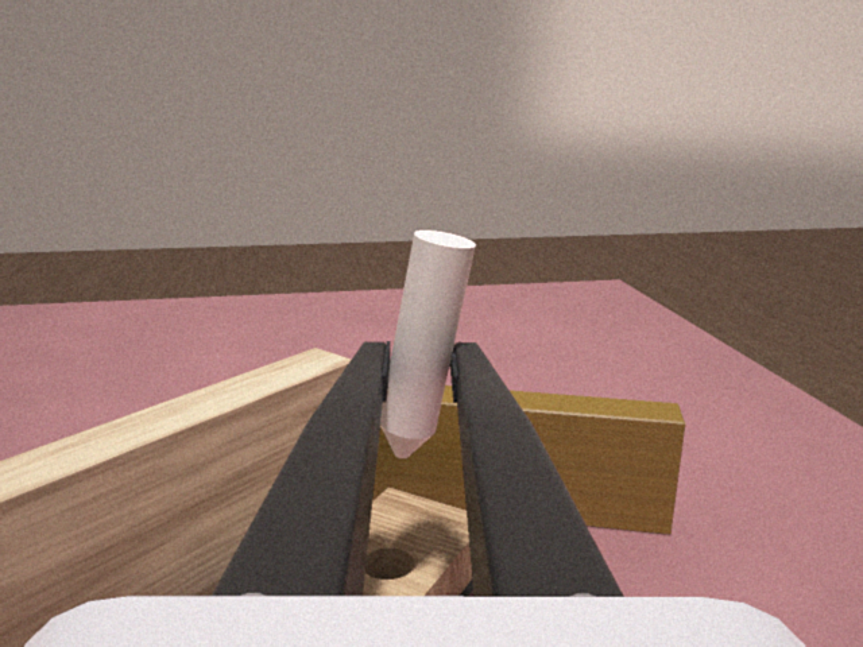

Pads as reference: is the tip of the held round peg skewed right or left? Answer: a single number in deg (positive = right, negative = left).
-10
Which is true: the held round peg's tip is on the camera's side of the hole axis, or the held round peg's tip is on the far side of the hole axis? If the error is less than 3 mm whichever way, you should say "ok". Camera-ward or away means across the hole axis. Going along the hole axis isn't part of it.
camera's side
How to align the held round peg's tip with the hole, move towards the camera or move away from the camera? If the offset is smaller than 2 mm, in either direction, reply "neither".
away
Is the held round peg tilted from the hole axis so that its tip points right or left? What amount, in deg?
10° left
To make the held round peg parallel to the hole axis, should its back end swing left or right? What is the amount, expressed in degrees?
10° left
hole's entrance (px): (388, 560)
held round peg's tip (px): (401, 454)
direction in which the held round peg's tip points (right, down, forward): [-0.19, 0.93, 0.31]
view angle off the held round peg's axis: 62°
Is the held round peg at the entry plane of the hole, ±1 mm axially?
no
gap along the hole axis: 39.7 mm
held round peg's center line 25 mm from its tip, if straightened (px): (401, 369)
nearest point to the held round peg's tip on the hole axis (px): (387, 441)
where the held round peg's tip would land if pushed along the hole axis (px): (401, 577)
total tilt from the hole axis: 10°
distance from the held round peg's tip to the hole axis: 8.8 mm
